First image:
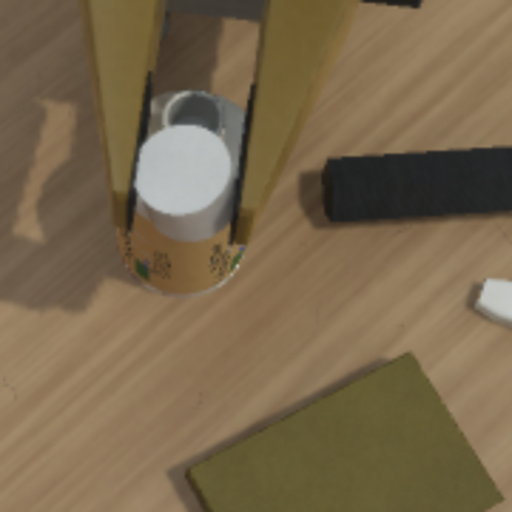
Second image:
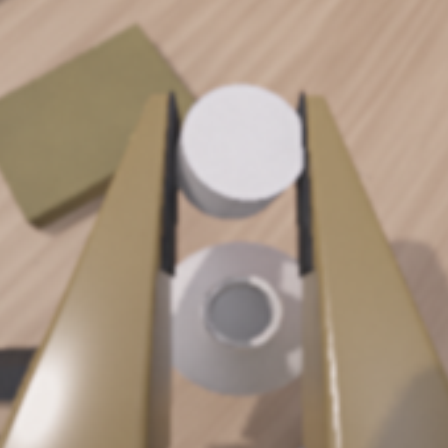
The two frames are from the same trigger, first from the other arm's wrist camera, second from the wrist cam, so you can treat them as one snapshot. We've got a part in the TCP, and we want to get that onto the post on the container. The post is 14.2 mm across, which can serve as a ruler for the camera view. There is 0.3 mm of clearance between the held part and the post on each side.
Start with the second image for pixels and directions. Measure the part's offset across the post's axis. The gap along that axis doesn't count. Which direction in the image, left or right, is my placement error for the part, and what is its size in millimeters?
Left, 2 mm
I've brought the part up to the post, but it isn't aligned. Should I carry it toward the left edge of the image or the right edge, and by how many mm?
The right edge, 2 mm
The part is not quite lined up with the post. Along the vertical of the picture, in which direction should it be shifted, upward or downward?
Downward
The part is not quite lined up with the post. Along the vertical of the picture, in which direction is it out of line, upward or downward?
Upward
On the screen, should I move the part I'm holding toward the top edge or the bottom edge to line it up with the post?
bottom
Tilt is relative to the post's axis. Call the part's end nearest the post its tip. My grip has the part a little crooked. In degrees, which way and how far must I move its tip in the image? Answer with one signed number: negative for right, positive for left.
-11°
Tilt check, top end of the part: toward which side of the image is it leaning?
Right
